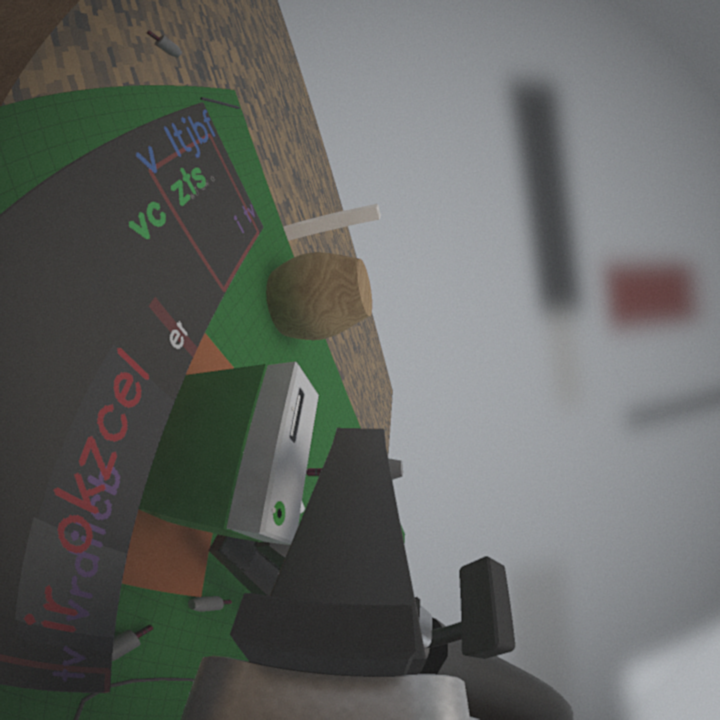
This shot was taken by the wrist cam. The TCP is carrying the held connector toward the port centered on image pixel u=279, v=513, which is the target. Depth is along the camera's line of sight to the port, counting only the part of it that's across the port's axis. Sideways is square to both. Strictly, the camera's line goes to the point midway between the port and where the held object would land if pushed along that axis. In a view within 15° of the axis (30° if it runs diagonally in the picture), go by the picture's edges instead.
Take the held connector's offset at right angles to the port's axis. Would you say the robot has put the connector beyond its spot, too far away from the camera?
Yes
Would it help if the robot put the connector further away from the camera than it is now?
No
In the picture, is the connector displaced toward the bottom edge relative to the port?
No
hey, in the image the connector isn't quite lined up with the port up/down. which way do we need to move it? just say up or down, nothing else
down
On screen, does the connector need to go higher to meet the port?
No
